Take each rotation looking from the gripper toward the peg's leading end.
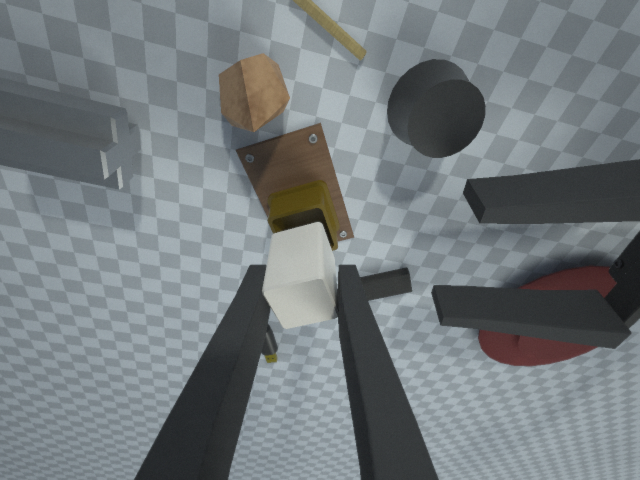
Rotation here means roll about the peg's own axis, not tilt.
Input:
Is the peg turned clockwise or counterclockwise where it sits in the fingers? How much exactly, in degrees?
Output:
17° counterclockwise
